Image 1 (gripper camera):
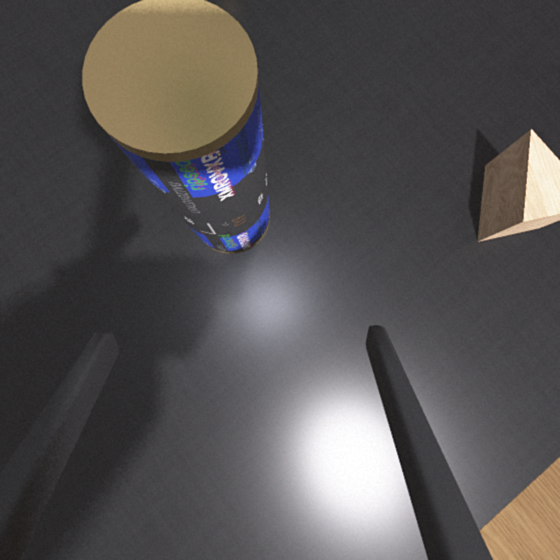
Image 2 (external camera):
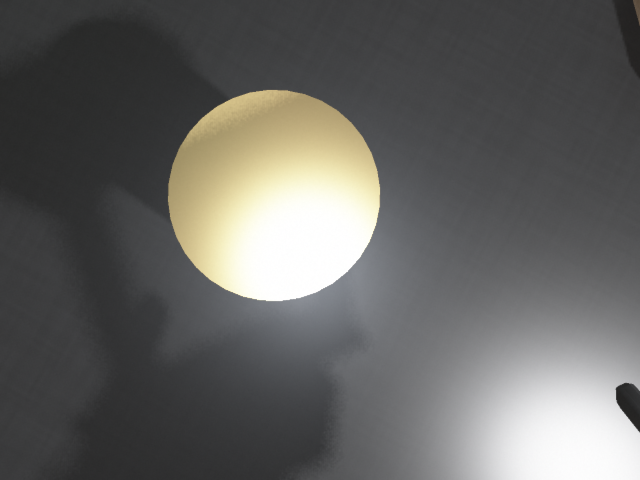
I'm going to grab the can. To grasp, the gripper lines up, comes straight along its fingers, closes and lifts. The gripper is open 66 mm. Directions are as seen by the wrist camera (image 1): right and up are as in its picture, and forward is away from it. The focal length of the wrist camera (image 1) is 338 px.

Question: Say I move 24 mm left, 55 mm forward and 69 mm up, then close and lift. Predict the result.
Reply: It's held firmly, and lifts cleanly.

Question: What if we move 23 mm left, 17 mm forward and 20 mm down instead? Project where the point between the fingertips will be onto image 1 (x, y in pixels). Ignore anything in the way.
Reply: (174, 393)

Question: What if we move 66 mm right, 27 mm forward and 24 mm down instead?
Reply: (443, 393)
